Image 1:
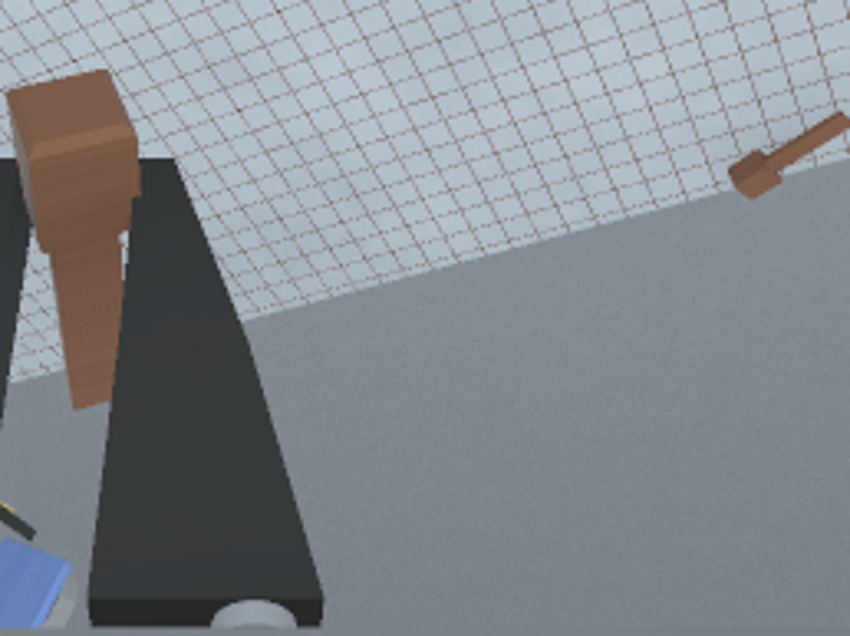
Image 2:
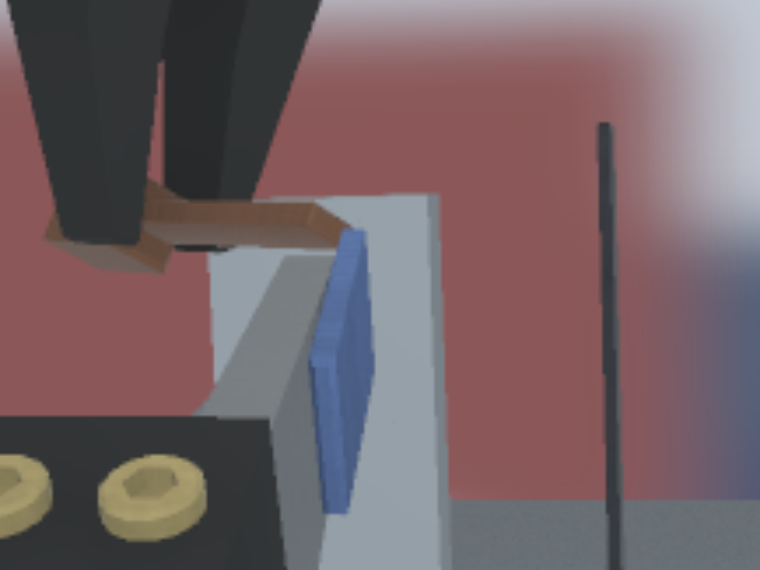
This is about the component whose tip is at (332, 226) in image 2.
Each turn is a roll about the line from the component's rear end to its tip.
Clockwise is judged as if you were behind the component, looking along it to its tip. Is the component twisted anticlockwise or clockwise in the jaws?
anticlockwise
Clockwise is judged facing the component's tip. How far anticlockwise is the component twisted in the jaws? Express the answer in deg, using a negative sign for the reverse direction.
-20
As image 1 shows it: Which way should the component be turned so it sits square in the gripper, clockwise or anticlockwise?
clockwise
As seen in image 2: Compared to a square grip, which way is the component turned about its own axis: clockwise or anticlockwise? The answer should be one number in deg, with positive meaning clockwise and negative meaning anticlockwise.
+20
